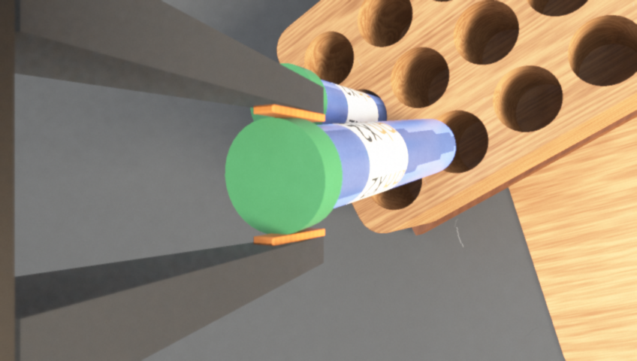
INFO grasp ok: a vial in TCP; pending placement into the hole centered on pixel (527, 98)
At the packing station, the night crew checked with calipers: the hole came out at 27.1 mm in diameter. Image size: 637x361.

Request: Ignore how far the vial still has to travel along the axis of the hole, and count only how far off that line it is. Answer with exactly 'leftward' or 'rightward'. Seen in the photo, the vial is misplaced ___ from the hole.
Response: leftward
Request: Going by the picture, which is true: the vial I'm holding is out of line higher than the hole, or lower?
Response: lower
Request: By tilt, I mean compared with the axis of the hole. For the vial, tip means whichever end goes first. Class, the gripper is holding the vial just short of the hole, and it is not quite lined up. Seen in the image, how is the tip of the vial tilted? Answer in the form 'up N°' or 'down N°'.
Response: up 6°
